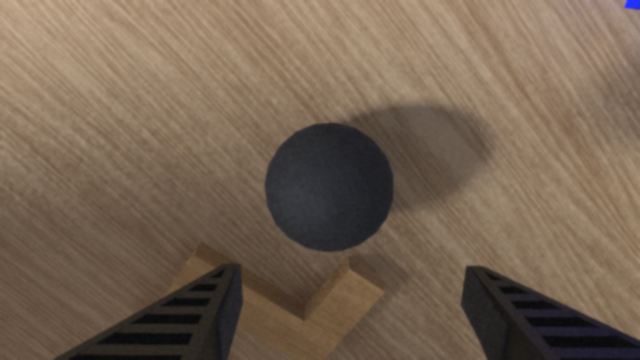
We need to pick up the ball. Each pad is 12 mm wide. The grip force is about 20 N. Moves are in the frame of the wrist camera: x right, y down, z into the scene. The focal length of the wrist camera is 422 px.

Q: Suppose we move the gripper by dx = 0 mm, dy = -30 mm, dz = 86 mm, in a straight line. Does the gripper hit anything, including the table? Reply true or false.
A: true

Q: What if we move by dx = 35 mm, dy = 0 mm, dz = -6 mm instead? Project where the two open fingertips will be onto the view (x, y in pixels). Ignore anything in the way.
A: (373, 289) and (606, 291)

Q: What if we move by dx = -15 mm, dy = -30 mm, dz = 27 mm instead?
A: (213, 174) and (392, 176)

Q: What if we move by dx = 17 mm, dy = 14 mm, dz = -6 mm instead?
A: (303, 342) and (536, 344)

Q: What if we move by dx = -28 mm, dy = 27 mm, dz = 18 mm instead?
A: (164, 355) and (355, 357)
